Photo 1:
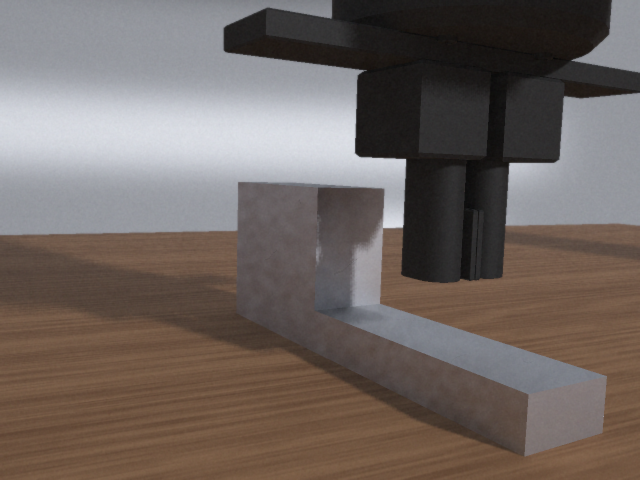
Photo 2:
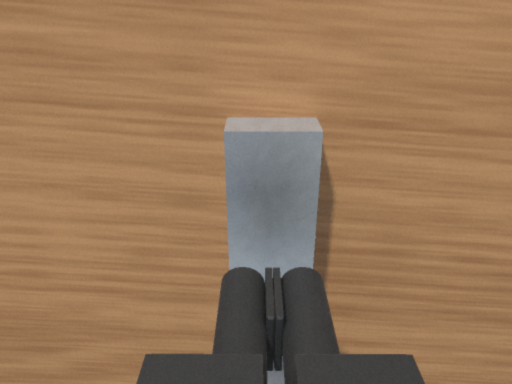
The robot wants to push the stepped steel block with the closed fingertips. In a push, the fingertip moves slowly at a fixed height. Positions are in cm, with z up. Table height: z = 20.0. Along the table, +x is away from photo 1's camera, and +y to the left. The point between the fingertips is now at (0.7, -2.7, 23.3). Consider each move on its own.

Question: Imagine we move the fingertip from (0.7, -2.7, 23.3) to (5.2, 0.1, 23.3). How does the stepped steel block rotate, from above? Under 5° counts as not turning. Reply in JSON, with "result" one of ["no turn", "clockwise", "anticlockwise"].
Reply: {"result": "no turn"}

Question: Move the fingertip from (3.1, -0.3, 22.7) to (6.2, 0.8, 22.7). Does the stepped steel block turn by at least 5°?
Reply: No.

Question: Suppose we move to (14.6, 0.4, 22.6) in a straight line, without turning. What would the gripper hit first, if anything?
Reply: The stepped steel block
